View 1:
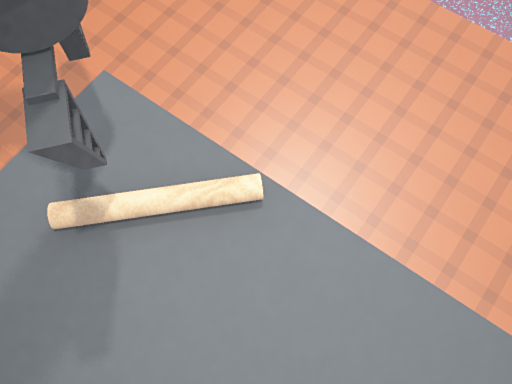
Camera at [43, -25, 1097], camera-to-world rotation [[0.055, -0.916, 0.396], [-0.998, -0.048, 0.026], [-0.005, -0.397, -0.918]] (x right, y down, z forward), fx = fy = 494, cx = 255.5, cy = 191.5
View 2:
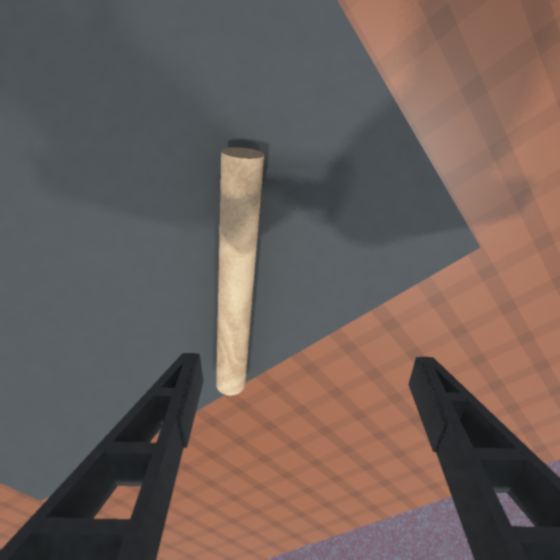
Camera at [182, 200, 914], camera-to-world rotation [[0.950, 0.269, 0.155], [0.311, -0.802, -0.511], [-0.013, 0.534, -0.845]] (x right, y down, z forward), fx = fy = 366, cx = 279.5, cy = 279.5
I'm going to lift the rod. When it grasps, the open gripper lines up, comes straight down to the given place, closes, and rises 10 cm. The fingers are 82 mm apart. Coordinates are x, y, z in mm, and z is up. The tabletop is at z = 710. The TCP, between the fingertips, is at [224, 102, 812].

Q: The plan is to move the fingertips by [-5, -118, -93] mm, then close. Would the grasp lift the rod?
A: Yes

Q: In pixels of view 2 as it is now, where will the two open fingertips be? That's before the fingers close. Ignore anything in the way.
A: [188, 380] and [295, 382]

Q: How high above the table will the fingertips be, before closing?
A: 9 mm
